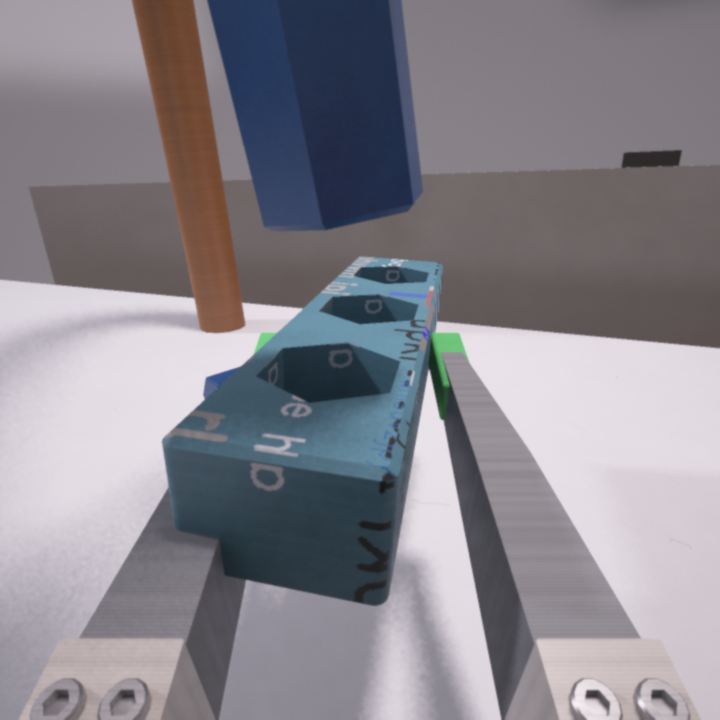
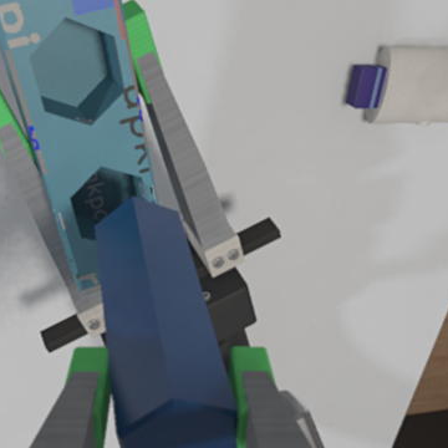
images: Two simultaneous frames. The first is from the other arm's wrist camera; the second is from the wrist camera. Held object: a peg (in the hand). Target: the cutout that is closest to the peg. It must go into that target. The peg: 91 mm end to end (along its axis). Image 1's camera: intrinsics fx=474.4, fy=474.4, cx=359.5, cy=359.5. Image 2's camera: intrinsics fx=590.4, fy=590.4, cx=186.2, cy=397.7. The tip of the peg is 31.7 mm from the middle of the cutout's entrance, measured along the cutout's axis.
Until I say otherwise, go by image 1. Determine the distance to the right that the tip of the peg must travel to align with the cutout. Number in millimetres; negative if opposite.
-2.6
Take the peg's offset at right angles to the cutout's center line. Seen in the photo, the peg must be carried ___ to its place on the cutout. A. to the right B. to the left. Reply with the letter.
B
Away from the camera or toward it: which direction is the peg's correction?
Toward the camera.
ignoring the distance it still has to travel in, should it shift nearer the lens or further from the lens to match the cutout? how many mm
nearer the lens, 1.2 mm
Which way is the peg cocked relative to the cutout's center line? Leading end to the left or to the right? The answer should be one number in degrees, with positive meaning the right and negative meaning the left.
12
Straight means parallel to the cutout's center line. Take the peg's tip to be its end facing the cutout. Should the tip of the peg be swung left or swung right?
It should be swung left.
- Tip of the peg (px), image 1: [347, 215]
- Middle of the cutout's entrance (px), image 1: [331, 368]
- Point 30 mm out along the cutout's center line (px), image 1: [333, 224]
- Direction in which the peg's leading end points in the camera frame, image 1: [0.17, 0.90, 0.41]
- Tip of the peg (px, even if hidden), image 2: [140, 238]
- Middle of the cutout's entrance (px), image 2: [111, 208]
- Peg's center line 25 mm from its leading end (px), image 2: [148, 281]
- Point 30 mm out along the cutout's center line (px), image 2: [133, 242]
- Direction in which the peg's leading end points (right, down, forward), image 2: [-0.16, -0.72, 0.68]
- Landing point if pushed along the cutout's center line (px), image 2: [115, 201]
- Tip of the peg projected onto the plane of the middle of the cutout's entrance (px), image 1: [343, 366]
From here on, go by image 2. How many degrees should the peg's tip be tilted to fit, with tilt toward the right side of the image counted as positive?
-11°
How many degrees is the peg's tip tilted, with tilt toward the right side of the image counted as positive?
11°
